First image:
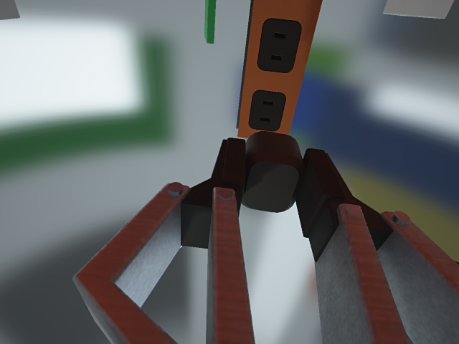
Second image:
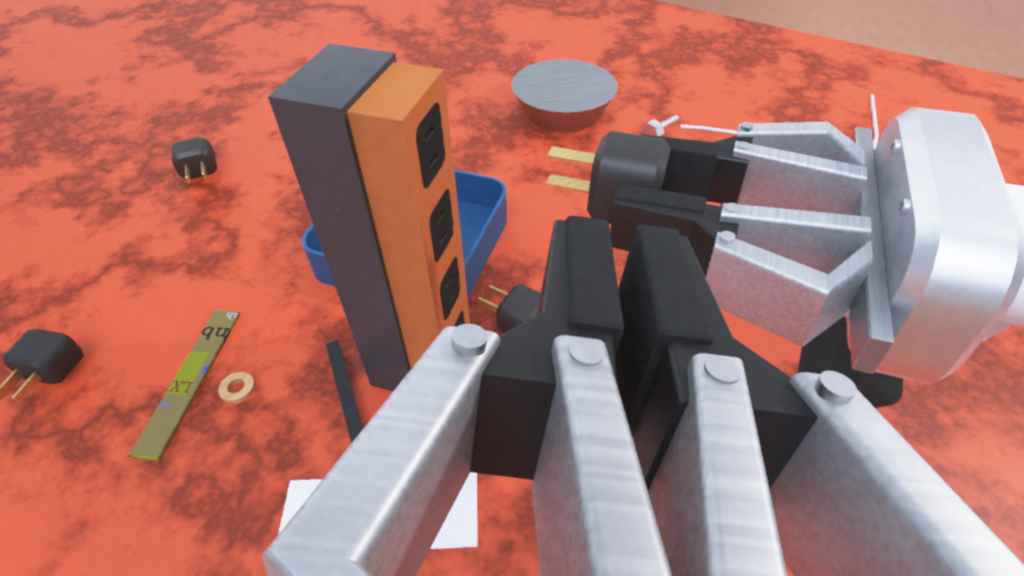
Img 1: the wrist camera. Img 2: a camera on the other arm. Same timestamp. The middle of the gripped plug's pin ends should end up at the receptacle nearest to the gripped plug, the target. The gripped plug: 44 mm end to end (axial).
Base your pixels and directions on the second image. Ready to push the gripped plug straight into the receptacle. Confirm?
Yes. It's lined up and straight, so guide it straight in.

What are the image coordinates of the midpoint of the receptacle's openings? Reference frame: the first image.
[266, 111]

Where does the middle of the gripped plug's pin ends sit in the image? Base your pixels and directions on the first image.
[267, 142]

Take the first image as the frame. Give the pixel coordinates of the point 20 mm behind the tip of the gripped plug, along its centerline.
[268, 160]

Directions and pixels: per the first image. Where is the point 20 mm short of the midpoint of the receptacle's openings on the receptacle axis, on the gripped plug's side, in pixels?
[267, 122]

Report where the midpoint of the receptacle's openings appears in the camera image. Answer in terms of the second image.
[431, 146]

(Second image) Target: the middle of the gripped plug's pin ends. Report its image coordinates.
[548, 166]

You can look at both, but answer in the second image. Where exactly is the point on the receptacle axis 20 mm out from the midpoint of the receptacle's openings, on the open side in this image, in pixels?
[477, 154]

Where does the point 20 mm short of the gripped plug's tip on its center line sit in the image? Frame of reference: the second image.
[599, 175]

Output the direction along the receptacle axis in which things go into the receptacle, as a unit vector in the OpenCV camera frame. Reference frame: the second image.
[-0.95, -0.21, 0.21]

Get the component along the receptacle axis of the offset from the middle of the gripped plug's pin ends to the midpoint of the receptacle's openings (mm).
49.1

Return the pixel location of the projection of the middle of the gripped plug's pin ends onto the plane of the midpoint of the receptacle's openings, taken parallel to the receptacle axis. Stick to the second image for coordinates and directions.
[431, 145]

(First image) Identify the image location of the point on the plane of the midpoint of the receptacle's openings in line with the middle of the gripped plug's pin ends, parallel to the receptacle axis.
[266, 112]

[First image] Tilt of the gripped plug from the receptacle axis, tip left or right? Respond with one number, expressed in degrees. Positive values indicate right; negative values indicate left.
-1
